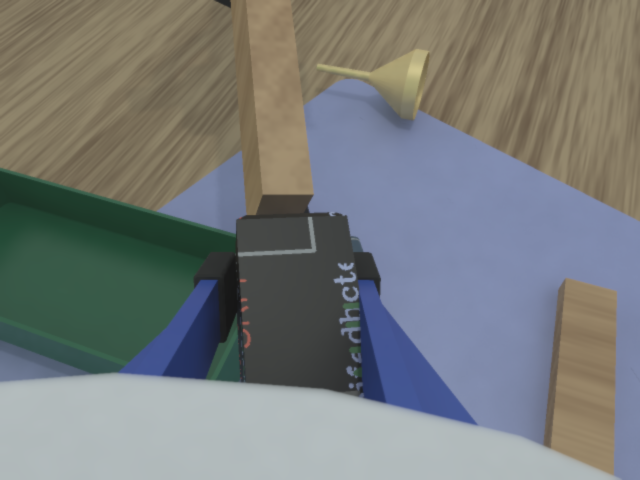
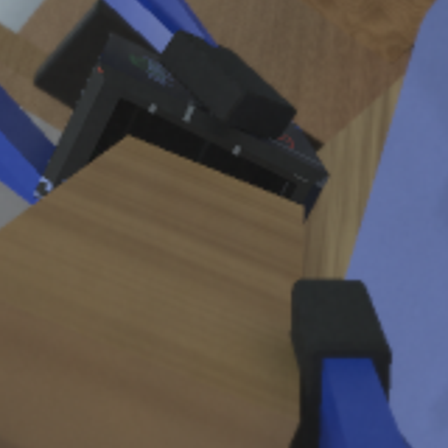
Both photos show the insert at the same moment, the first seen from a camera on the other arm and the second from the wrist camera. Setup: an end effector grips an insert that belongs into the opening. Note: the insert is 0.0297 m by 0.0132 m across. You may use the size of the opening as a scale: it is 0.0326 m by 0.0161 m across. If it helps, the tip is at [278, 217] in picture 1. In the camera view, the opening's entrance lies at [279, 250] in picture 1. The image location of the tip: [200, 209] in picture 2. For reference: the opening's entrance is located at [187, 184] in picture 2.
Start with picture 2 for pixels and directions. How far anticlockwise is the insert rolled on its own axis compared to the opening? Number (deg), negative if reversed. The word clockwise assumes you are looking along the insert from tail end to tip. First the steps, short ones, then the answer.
Across its tip, its midline runs from [113, 173] to [288, 244]
Matched to the opening, that would run from [116, 166] to [284, 252]
So it's rolled about 5° anticlockwise
So: 5

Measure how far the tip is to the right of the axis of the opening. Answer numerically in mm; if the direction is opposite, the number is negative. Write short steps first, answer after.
Tip at [200, 209], opening at [187, 184]
Gap along the axis ≈ 11.2 mm
Pushed straight in, it lands at [198, 196]
Its miss has a component of 11.3 px to the right
Scale that way ≈ 6.07 px/mm
Offset = 11.3 / 6.07 = 1.9 mm
So: 1.9

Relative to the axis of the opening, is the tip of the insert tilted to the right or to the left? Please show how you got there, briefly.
Tip at [200, 209]
50 mm back along its center line: [170, 265]
If it were straight, that would be at [210, 288]
The difference has a component of 39.2 px to the left
At about 8.08 px/mm, that's 39.2 / 8.08 = 4.9 mm
Its tail end leans asin(4.9 / 50) = 6° that way, so its tip points to the right
So: right

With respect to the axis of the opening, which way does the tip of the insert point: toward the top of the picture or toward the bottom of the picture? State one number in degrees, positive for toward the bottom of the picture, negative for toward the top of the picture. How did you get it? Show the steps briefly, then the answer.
Tip at [200, 209]
50 mm back along its center line: [170, 265]
If it were straight, that would be at [210, 288]
The difference has a component of 22.5 px toward the top of the picture
At about 7.84 px/mm, that's 22.5 / 7.84 = 2.9 mm
Its tail end leans asin(2.9 / 50) = 3° that way, so its tip points toward the bottom of the picture
So: 3

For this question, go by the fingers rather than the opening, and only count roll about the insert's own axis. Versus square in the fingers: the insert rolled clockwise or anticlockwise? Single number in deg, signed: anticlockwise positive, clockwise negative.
-21
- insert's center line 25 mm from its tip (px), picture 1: [270, 138]
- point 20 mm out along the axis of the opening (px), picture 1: [272, 185]
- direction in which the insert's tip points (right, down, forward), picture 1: [0.11, 0.94, -0.32]
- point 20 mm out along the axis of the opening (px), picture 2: [189, 207]
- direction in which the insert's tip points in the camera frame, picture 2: [0.09, -0.15, 0.98]
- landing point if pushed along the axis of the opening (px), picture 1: [282, 253]
